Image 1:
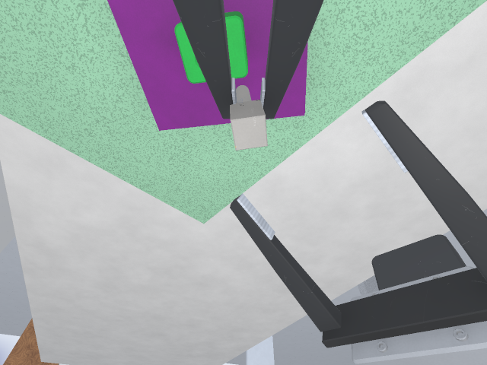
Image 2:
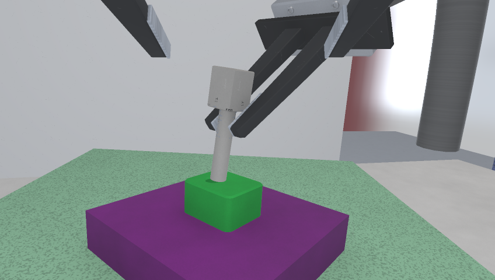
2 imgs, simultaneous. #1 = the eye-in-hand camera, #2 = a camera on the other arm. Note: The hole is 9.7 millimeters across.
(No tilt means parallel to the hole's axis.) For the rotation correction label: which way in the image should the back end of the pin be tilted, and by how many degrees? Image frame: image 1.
Left, 3.2°
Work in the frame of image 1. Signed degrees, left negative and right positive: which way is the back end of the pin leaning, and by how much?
+3.2°
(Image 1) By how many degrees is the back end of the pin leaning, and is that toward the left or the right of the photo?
3.2°, toward the right.
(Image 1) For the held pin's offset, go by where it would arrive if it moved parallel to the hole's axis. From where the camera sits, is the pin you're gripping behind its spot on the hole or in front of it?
Behind
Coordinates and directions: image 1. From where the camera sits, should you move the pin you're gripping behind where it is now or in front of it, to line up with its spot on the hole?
In front
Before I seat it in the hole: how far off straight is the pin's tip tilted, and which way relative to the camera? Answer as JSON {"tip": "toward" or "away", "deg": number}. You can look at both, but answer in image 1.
{"tip": "away", "deg": 4.5}
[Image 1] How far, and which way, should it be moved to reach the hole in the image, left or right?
29.2 mm left
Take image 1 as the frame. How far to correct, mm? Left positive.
29.2 mm
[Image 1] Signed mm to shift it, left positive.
29.2 mm
